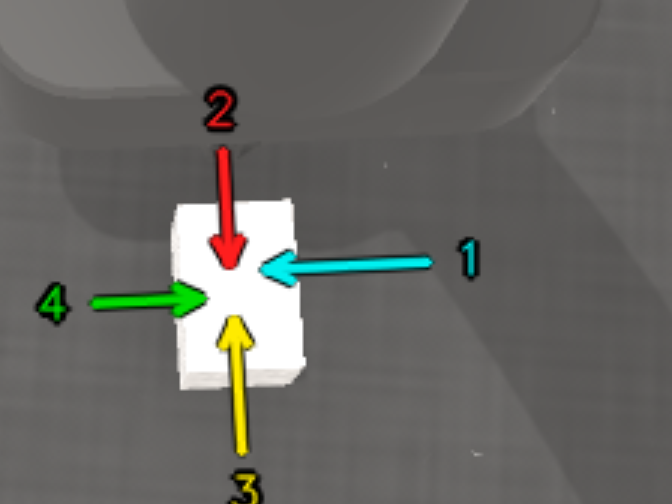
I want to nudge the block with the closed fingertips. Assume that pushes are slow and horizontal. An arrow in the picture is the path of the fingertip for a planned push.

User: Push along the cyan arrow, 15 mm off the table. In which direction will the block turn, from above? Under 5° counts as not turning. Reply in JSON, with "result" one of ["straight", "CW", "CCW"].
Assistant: {"result": "CCW"}
